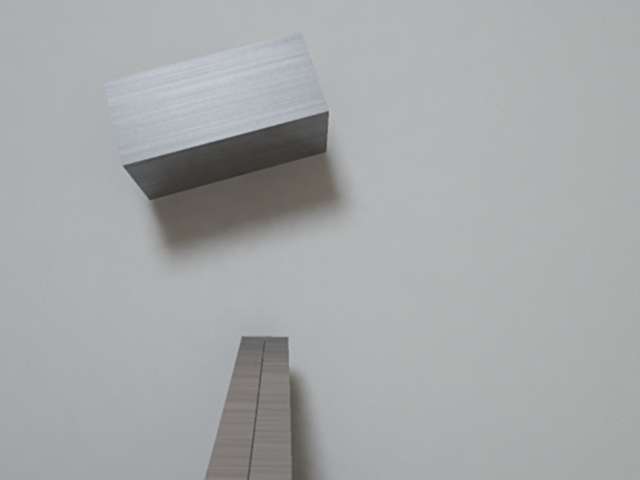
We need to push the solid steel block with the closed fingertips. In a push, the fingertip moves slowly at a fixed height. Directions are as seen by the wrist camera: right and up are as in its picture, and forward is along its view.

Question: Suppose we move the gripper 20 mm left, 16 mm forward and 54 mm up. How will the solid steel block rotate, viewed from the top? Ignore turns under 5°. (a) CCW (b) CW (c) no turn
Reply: b

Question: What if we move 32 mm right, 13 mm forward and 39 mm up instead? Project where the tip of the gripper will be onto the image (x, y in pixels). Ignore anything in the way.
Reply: (400, 183)
